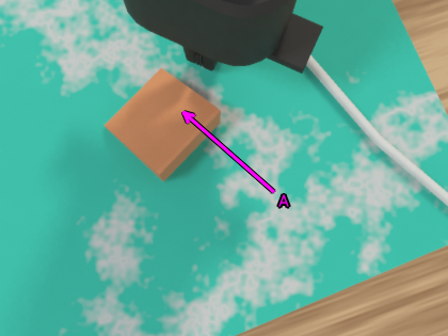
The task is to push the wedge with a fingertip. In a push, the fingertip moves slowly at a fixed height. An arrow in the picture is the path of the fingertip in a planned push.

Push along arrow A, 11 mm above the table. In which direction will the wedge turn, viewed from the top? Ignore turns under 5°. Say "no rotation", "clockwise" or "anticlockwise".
anticlockwise
